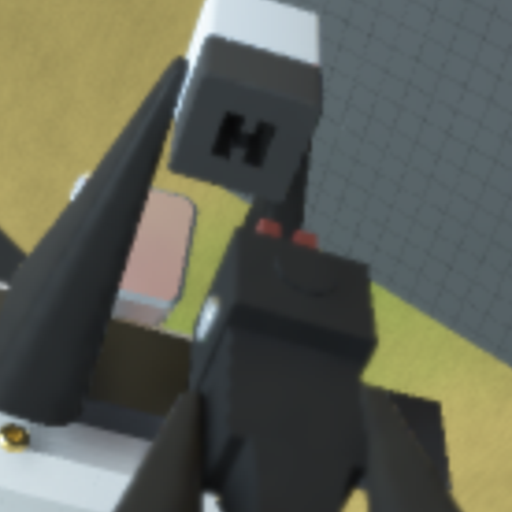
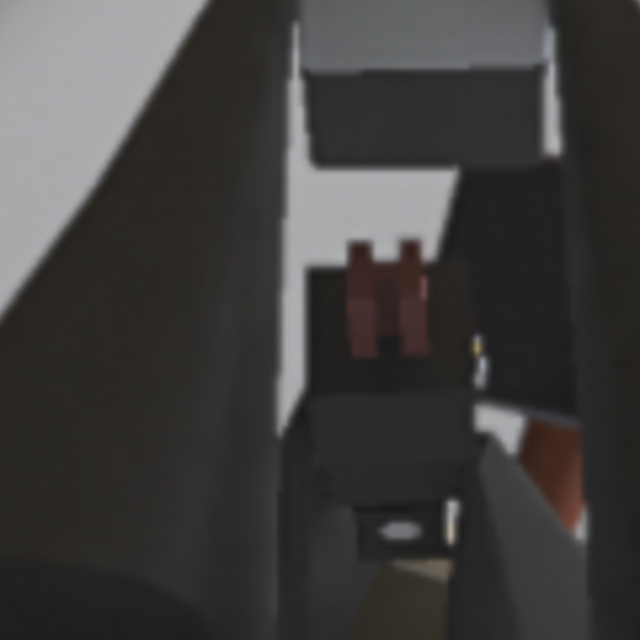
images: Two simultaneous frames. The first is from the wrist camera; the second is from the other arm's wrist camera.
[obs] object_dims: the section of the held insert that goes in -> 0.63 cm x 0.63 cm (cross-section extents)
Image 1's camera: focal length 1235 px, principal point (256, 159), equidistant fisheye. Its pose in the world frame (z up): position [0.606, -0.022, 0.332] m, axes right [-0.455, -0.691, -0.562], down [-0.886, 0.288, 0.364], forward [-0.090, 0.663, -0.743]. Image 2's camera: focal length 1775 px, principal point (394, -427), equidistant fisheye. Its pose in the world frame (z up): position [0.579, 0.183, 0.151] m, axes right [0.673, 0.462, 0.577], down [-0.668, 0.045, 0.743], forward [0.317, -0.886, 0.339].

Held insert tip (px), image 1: (278, 248)
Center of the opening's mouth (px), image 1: (243, 140)
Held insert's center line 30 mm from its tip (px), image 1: (283, 442)
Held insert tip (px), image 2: (385, 267)
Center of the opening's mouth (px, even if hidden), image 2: (425, 90)
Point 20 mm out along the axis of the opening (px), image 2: (432, 269)
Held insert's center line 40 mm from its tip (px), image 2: (400, 495)
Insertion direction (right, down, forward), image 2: [-0.04, -0.88, -0.48]
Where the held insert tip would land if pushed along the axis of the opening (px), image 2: (372, 59)
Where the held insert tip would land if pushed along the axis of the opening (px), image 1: (280, 128)

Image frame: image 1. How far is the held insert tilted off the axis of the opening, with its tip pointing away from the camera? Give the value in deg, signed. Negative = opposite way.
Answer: 4

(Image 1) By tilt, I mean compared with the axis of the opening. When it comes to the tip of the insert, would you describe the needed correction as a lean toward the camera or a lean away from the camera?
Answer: Toward

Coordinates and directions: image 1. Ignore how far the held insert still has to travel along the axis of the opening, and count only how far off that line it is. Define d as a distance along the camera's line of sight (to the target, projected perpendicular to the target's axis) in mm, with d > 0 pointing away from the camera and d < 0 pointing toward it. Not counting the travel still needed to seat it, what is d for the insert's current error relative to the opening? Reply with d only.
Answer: -2.1

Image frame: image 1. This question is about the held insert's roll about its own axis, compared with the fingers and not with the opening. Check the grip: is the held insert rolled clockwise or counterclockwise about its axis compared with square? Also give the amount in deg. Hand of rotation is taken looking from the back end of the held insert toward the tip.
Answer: Clockwise, 23 degrees

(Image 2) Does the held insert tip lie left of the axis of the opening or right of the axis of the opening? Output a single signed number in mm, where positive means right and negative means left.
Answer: -3.6

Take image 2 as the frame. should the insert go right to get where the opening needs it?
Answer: yes
